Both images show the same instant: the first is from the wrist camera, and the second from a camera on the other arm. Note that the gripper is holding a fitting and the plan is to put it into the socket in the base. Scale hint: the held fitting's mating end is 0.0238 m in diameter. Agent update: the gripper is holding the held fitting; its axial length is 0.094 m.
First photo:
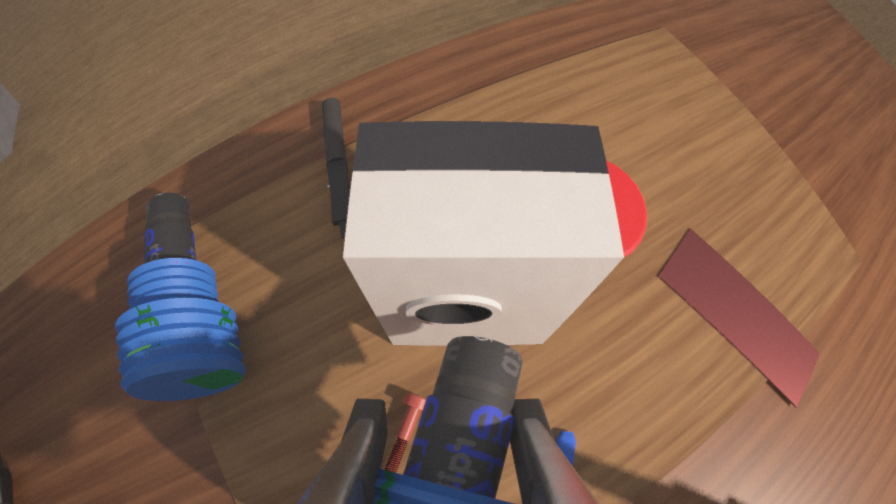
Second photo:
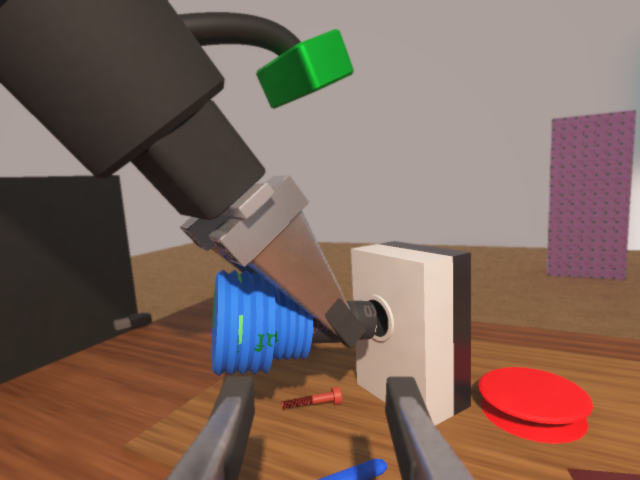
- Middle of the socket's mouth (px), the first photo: (453, 314)
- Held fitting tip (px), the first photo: (485, 351)
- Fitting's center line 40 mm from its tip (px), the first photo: (451, 478)
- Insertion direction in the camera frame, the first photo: [0.00, -0.92, 0.40]
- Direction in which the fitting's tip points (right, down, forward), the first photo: [0.26, -0.81, 0.52]
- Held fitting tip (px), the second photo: (369, 319)
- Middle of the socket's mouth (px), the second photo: (375, 318)
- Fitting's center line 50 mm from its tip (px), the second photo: (291, 320)
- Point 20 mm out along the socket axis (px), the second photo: (351, 325)
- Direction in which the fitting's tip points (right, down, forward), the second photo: [0.95, 0.05, 0.30]
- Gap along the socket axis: 13.2 mm
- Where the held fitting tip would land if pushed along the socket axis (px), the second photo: (385, 315)
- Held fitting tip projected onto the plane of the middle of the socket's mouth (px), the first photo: (484, 310)

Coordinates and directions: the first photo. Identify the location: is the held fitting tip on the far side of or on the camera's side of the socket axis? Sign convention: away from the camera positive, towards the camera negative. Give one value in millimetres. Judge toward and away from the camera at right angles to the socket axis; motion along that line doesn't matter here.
-4.2

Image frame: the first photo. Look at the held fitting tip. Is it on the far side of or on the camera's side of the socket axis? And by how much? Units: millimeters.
Camera's side, 4.2 mm

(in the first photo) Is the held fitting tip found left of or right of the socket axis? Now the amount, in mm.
Right, 9.8 mm

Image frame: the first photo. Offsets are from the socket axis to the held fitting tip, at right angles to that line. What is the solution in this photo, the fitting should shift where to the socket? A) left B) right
A

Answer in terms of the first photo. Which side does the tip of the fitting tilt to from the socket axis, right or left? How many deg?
Right, 15°

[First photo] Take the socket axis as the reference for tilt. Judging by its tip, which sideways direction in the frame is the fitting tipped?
Right

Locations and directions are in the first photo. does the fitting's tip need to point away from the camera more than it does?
no
